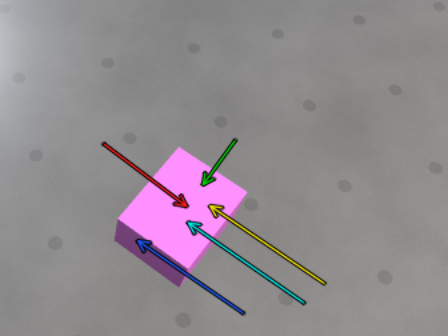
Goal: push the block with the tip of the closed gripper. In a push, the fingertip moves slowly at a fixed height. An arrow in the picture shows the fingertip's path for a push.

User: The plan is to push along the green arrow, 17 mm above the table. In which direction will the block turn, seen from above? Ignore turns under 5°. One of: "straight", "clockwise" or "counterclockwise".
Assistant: straight
